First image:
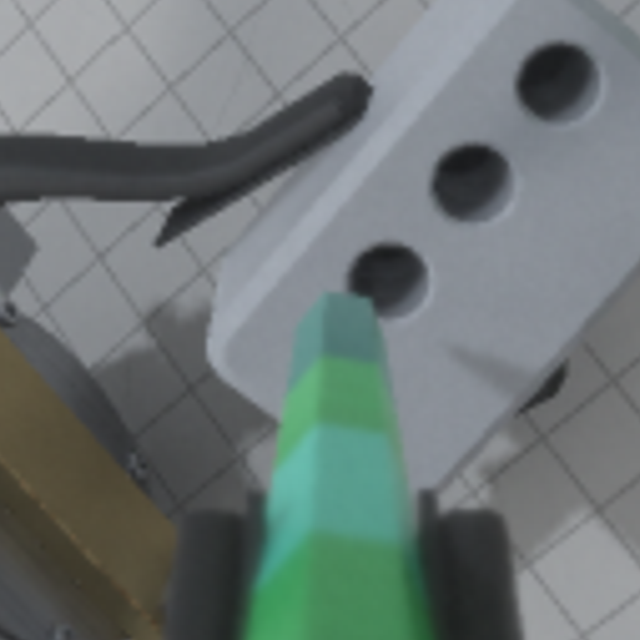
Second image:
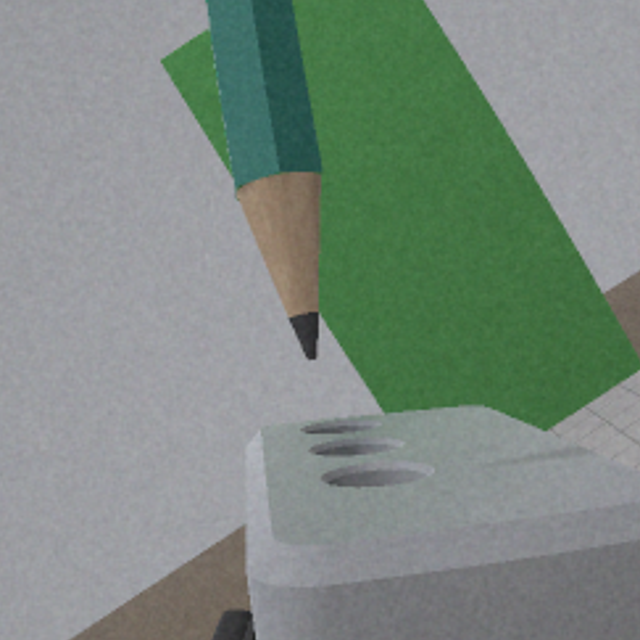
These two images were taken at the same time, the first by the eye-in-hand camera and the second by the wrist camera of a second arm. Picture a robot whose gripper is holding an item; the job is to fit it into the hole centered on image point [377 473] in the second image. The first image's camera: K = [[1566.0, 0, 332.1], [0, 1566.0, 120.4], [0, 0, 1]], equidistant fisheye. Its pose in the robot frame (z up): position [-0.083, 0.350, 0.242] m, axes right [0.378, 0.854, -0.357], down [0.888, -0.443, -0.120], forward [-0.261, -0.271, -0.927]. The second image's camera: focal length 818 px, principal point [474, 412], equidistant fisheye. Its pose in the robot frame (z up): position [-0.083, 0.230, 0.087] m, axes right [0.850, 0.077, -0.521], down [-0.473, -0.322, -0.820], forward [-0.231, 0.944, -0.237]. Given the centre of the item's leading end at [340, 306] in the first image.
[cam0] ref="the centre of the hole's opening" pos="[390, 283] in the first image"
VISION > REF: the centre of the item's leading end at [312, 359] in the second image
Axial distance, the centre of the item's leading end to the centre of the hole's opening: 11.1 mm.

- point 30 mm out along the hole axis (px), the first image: [403, 381]
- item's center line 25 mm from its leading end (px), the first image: [340, 349]
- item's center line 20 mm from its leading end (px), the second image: [270, 139]
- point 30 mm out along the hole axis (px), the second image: [356, 145]
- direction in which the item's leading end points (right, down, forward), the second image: [0.21, 0.98, 0.05]
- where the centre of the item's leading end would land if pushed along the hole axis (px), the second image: [323, 486]
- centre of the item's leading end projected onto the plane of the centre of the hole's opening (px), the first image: [339, 274]

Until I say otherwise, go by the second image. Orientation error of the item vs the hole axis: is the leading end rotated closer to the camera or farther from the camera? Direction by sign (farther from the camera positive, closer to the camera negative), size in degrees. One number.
-7

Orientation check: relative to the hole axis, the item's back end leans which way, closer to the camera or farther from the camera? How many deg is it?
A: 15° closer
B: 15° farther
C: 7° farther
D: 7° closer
C

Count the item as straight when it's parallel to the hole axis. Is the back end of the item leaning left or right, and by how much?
Left, 8°

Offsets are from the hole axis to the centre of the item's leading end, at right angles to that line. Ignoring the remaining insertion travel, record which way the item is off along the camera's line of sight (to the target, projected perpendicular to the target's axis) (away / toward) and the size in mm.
Toward, 3.4 mm

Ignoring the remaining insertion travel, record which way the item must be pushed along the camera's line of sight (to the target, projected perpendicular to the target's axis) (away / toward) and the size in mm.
Away, 3.4 mm
